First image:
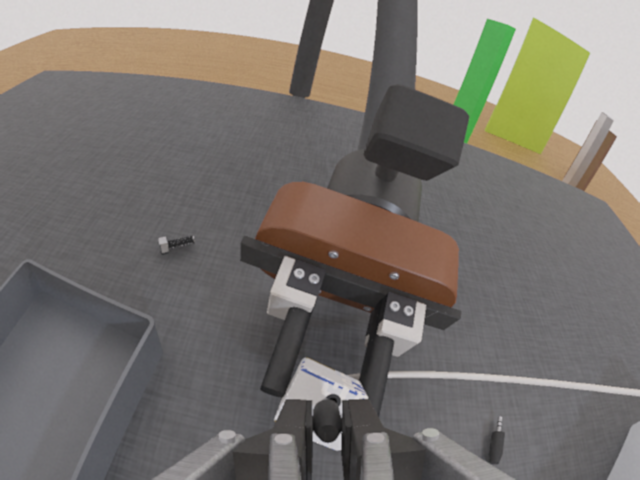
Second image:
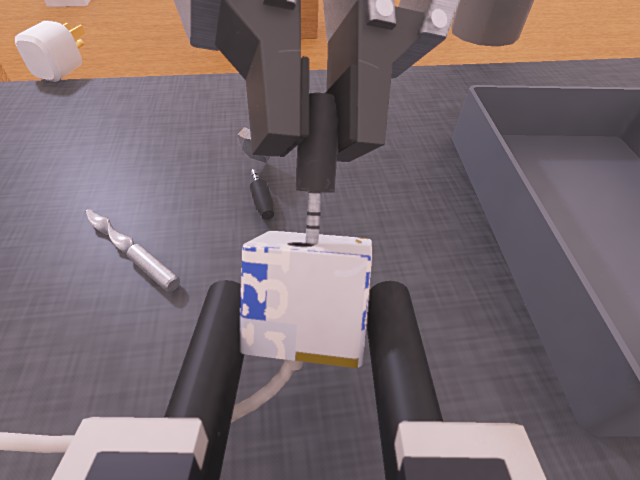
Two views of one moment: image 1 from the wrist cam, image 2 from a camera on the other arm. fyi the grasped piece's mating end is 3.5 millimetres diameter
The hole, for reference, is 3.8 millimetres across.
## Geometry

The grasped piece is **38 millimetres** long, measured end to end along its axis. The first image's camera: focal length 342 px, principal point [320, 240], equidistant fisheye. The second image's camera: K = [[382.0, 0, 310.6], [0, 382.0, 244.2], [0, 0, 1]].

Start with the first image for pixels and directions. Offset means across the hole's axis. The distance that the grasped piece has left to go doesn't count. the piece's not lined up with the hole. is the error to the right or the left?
to the left

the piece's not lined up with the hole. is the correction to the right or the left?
to the right
